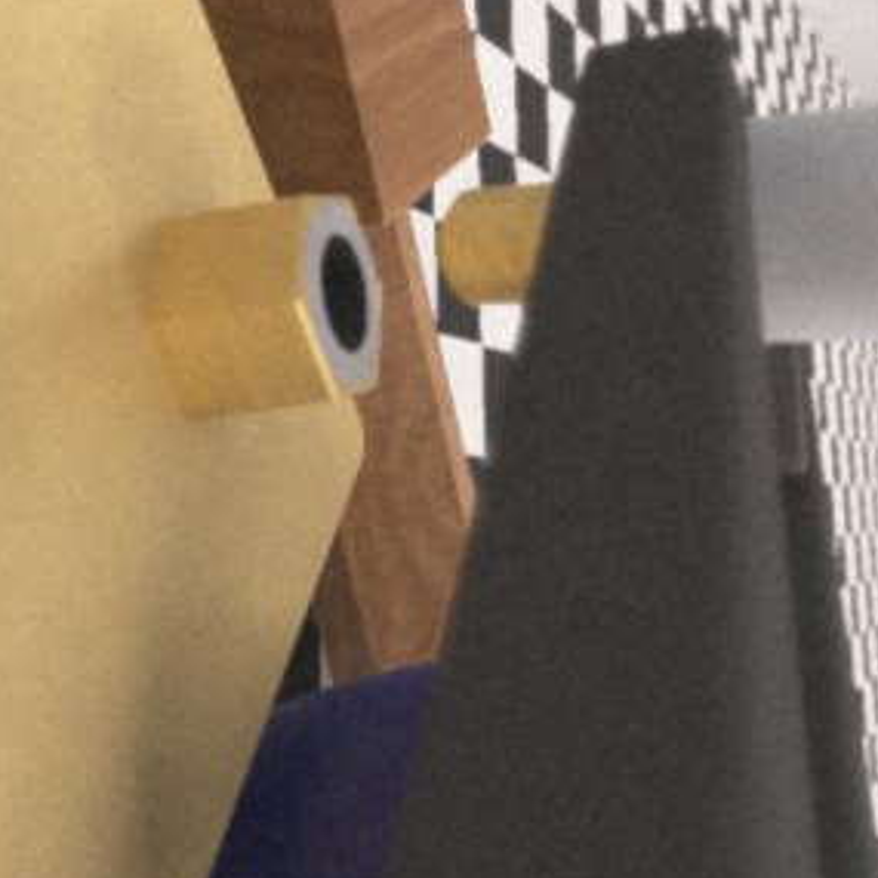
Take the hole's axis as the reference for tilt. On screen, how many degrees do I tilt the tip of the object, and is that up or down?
5°, down
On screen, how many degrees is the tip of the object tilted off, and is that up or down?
5°, up
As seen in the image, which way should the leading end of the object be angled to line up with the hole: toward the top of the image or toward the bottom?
bottom
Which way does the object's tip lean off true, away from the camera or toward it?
Away
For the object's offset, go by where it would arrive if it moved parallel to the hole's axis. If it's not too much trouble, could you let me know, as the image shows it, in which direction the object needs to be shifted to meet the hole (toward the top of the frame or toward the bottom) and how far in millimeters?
Toward the bottom of the frame, 2 mm
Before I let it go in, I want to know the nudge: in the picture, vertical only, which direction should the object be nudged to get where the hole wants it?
Down
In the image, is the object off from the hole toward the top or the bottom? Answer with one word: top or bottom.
top
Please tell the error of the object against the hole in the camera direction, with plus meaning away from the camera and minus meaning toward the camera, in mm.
-2 mm
